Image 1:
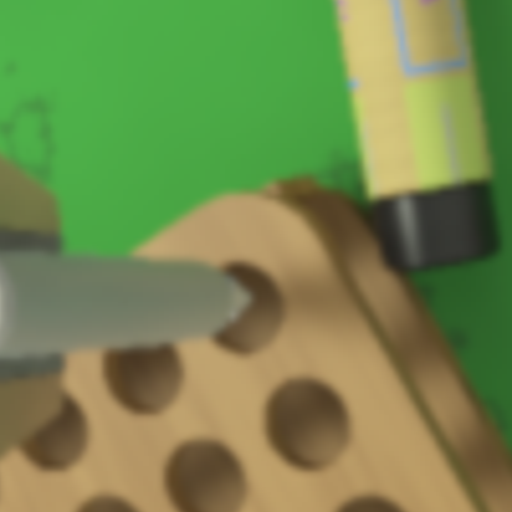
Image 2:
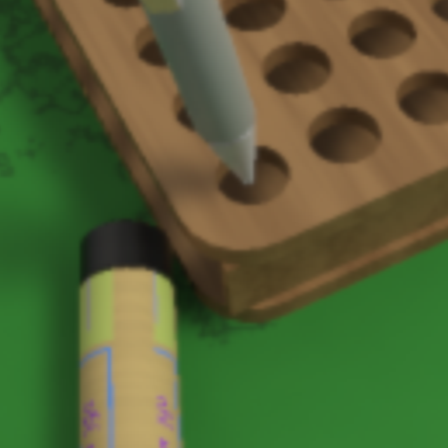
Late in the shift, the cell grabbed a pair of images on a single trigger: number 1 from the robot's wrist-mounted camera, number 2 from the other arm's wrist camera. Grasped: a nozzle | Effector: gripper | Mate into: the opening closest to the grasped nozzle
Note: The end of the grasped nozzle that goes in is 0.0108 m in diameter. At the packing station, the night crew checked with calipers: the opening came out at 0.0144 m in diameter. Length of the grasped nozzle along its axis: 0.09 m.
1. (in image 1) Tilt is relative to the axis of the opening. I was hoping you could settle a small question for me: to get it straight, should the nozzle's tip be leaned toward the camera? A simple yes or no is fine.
Yes
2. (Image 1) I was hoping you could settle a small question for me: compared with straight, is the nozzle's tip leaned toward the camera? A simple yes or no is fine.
No
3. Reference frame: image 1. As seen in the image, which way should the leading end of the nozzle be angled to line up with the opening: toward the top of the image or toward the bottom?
top
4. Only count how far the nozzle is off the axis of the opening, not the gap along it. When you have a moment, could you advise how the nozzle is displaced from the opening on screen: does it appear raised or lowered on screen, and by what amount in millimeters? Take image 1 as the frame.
Raised, 1.2 mm
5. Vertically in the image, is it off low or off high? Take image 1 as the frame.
High
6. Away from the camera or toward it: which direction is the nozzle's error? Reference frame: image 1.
Toward the camera.
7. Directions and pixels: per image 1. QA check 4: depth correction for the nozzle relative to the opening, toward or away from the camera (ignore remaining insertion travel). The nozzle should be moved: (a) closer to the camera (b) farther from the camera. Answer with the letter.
b
